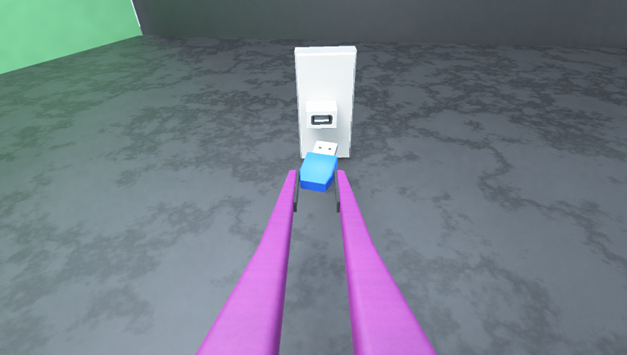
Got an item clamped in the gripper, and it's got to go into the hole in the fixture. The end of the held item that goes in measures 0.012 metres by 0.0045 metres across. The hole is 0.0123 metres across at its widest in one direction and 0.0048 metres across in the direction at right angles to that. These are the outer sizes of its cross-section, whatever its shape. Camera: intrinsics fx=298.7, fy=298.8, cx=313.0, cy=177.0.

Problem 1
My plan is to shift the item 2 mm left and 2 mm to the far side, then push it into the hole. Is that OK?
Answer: Not yet. Tilt the item's back end 16° right and 8° to the near side, pivoting on its tip. Then make that move, and push it straight in.
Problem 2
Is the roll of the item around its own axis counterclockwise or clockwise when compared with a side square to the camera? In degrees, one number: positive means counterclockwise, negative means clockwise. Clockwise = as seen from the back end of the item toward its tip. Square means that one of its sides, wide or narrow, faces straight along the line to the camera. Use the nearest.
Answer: 15
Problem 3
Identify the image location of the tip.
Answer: [327, 145]
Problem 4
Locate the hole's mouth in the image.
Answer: [321, 119]
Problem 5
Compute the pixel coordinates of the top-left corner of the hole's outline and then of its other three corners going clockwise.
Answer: [312, 116], [330, 116], [330, 122], [312, 123]
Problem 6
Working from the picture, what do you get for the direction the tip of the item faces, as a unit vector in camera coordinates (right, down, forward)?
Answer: [0.25, -0.69, 0.68]
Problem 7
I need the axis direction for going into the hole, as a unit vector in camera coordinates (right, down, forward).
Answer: [-0.01, -0.58, 0.81]
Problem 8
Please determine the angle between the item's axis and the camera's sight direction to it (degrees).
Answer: 40°
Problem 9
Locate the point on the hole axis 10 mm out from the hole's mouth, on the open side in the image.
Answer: [322, 126]
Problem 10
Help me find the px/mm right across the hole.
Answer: 1.5
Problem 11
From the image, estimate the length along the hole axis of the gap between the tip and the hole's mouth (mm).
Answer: 38 mm
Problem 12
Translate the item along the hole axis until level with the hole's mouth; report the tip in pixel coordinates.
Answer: [324, 117]
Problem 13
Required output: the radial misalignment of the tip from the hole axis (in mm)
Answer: 2 mm
